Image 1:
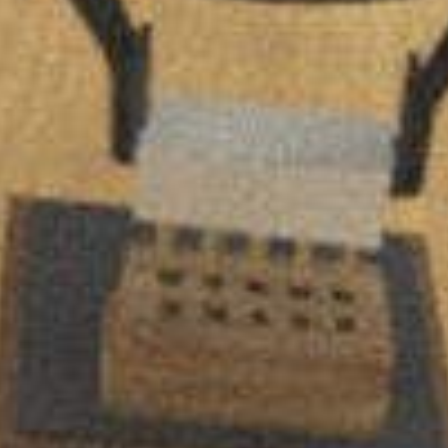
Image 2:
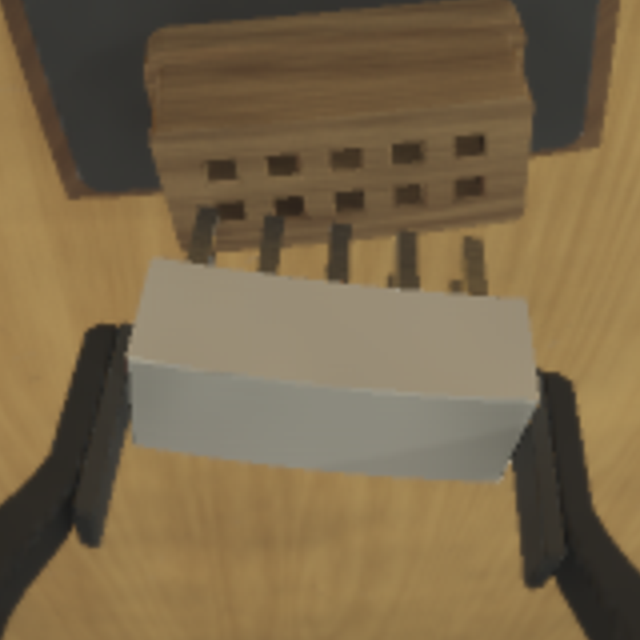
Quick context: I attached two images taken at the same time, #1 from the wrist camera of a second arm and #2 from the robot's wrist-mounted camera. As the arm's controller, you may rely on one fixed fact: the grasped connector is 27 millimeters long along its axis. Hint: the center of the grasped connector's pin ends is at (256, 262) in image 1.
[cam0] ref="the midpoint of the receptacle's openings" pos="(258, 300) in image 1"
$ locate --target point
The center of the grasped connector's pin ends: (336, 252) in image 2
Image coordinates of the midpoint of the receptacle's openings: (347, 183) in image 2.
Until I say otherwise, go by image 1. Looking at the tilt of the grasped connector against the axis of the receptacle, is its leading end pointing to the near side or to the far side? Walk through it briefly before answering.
Leading end at (256, 262)
20 mm back along its center line: (265, 167)
If it were straight, that would be at (278, 175)
The difference has a component of 4.7 px to the far side
At about 3.75 px/mm, that's 4.7 / 3.75 = 1.3 mm
Its back end leans asin(1.3 / 20) = 4° that way, so its leading end points to the near side
Final answer: Near side
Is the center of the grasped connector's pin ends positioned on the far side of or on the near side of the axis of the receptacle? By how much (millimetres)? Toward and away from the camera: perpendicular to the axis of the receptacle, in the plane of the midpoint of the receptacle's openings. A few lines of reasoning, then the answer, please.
Image 1: leading end at (256, 262), receptacle at (258, 300)
Image 2: leading end at (336, 252), receptacle at (347, 183)
Let g be the gap along the axis, d the offset away from image 1's camera, and s the offset to the right in image 1
s ≈ -2.0 mm
In image 1 it looks 6.5 mm out along the axis: 0.73 g + 0.68 d = 6.5
In image 2 it looks 8.5 mm out along the axis: 0.73 g - 0.66 d + 0.16 s = 8.5
Solving: g = 10.5 mm, d = -1.7 mm
Final answer: Near side, 1.7 mm
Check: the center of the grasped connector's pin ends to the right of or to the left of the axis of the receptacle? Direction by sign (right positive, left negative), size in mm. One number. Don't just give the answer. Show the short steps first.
Leading end at (256, 262), receptacle at (258, 300)
Gap along the axis ≈ 10.5 mm
Pushed straight in, it lands at (246, 304)
Its miss has a component of 10.9 px left
Scale that way ≈ 5.54 px/mm
Offset = 10.9 / 5.54 = 2.0 mm
Final answer: -2.0
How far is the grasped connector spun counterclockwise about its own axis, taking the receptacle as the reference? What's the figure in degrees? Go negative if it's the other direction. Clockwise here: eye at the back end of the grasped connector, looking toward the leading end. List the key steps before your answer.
Across its leading end, its midline runs from (160, 249) to (354, 274)
Matched to the receptacle, that would run from (159, 261) to (354, 263)
So it's rolled about 11° clockwise
Final answer: -11
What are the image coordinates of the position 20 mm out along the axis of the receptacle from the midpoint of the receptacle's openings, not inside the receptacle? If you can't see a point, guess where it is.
(279, 218)
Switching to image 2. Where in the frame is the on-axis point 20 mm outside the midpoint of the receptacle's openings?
(361, 306)
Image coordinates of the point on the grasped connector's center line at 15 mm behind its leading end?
(330, 347)
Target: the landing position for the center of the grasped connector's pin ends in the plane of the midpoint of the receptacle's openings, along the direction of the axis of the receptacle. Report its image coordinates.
(330, 191)
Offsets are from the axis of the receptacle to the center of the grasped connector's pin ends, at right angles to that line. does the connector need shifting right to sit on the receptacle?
yes
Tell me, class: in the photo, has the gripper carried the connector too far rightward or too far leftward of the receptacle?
It has carried it too far leftward.
